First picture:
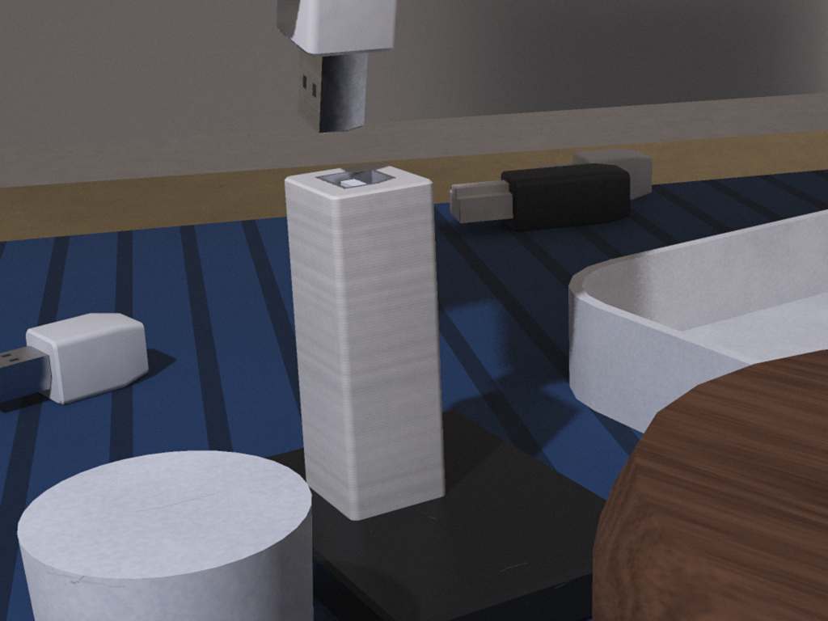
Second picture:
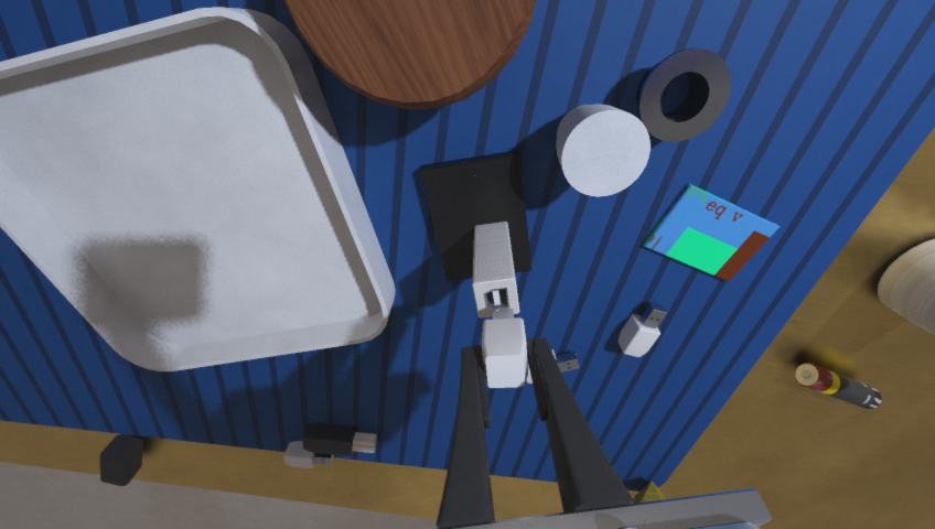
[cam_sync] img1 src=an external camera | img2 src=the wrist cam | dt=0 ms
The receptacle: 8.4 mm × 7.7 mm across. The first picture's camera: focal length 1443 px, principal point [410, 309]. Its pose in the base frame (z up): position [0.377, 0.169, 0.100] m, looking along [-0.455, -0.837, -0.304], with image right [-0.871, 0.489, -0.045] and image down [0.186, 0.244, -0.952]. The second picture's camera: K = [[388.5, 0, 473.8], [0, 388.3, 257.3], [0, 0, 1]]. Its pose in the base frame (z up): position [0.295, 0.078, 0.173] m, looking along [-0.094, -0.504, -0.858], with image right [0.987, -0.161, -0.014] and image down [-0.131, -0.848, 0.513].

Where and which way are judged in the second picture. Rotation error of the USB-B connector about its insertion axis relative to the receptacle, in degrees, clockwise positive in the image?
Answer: +4

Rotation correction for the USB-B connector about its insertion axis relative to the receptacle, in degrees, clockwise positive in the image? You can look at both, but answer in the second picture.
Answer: -4

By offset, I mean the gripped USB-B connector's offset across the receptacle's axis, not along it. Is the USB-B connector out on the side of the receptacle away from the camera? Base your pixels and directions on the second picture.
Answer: Yes

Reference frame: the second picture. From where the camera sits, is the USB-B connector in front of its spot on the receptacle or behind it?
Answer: behind

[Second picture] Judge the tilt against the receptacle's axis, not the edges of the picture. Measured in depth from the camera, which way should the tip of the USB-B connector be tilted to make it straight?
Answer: Toward the camera

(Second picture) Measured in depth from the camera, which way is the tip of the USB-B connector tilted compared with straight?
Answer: Away from the camera

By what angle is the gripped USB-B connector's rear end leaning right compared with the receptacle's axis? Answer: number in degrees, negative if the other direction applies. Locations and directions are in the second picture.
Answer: -1

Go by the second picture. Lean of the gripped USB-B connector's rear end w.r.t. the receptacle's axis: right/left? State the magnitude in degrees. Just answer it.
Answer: left, 1°
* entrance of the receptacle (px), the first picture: [357, 178]
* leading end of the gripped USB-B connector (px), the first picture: [332, 122]
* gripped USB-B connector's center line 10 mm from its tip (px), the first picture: [335, 54]
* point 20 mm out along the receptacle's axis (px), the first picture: [349, 36]
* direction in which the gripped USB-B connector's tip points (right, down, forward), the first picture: [-0.07, 0.88, 0.47]
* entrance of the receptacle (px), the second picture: [496, 299]
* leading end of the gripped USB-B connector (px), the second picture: [503, 318]
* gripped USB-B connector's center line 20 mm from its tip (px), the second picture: [504, 348]
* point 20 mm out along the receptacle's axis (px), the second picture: [498, 335]
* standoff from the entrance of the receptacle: 7.9 mm
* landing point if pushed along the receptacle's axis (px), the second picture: [502, 305]
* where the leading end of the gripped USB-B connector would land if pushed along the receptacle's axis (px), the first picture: [335, 176]
